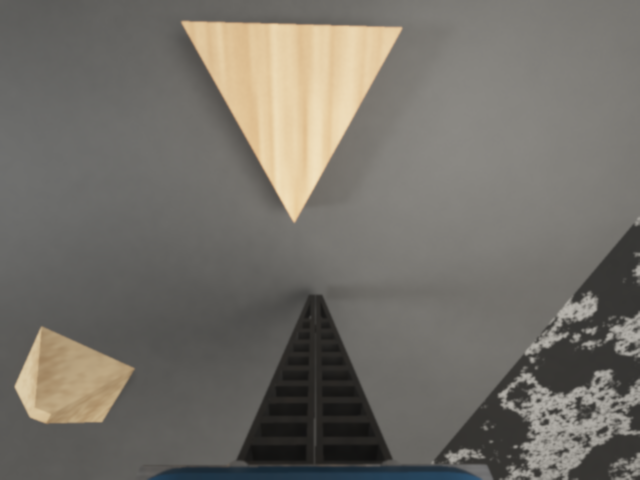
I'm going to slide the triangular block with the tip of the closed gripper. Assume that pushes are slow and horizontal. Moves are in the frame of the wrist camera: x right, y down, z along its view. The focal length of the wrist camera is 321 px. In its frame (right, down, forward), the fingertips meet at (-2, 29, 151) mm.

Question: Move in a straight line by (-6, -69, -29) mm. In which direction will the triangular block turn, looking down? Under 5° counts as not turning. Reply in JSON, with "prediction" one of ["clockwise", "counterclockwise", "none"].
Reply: {"prediction": "clockwise"}
